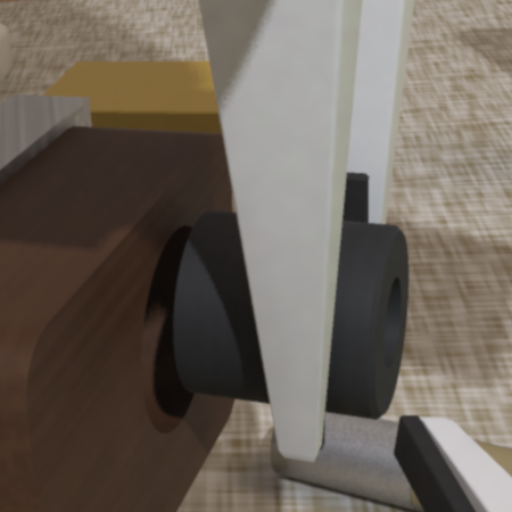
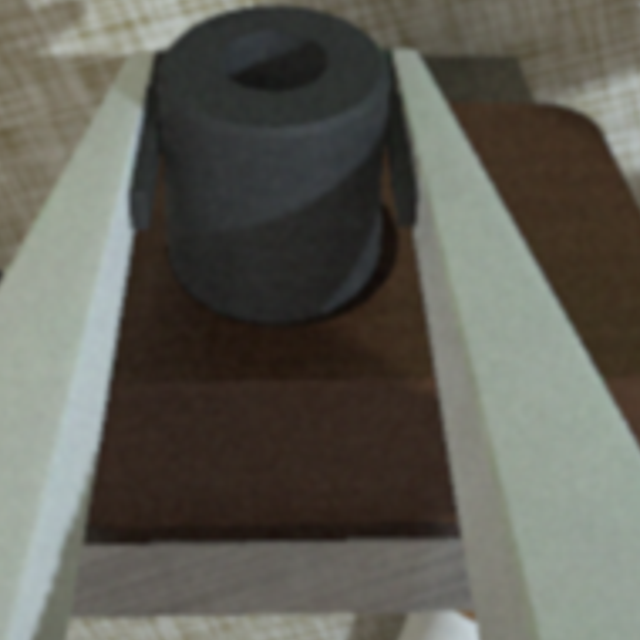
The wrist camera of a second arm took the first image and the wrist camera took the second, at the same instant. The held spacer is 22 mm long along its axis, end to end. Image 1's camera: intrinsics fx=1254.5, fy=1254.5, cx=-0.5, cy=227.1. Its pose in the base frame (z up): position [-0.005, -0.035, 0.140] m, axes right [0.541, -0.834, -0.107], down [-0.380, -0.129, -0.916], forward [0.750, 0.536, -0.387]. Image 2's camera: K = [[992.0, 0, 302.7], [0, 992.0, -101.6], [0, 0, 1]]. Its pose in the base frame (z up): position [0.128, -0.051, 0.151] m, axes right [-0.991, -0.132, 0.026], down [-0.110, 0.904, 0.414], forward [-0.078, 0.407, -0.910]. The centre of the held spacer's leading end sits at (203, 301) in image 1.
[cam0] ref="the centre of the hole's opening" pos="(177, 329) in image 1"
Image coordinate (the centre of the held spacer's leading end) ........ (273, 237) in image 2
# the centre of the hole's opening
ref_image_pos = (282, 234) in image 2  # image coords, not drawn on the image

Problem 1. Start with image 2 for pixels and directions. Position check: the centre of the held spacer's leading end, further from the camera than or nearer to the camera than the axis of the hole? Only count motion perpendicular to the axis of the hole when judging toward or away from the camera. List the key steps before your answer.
Image 2: leading end at (273, 237), hole at (282, 234)
Image 1: leading end at (203, 301), hole at (177, 329)
Let g be the gap along the axis, d the offset away from image 2's camera, and s the offset to the right in image 2
s ≈ -1.0 mm
In image 2 it looks -0.3 mm out along the axis: 0.73 g + 0.68 d = -0.3
In image 1 it looks -3.7 mm across the axis (down is positive): 0.87 d + 0.49 s = -3.7
Solving: g = 3.0 mm, d = -3.7 mm
=> Nearer

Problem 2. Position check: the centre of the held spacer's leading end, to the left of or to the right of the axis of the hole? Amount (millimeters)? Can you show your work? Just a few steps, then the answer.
Leading end at (273, 237), hole at (282, 234)
Gap along the axis ≈ 3.1 mm
Pushed straight in, it lands at (273, 259)
Its miss has a component of 8.9 px to the left
Scale that way ≈ 9.24 px/mm
Offset = 8.9 / 9.24 = 1.0 mm
=> Left, 1.0 mm
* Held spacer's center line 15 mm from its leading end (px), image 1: (328, 315)
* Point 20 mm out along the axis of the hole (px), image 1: (343, 349)
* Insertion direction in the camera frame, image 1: [-0.89, -0.08, 0.44]
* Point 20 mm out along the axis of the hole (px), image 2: (283, 83)
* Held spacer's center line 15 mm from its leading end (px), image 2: (273, 121)
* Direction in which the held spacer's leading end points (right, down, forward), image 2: [-0.01, 0.91, 0.41]
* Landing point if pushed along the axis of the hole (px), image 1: (178, 298)
